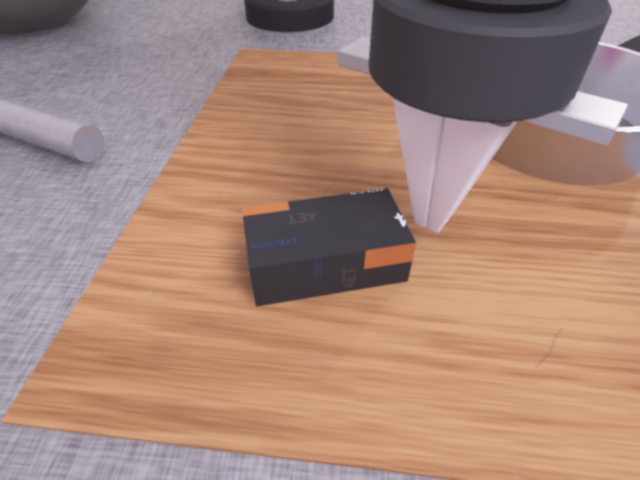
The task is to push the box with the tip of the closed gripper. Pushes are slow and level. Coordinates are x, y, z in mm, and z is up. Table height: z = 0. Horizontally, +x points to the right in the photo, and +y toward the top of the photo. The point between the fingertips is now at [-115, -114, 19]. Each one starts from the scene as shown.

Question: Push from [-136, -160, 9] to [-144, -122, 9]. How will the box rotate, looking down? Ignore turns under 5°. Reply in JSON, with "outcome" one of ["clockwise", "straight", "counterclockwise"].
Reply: {"outcome": "counterclockwise"}

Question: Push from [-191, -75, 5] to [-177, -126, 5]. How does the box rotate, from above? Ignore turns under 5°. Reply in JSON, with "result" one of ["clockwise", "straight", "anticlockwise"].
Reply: {"result": "anticlockwise"}

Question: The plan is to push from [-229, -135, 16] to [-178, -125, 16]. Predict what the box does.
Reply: It slides along with almost no turn.

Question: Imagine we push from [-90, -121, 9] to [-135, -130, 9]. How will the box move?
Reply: It slides, and turns clockwise by about 15° (seen from above).

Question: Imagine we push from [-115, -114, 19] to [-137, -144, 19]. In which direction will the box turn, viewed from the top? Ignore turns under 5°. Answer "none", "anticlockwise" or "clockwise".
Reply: clockwise

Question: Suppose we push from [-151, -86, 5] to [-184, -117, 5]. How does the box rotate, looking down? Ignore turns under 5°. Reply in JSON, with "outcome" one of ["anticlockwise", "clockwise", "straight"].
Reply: {"outcome": "anticlockwise"}

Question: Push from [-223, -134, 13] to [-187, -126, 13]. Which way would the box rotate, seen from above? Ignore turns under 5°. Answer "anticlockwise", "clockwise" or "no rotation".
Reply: no rotation
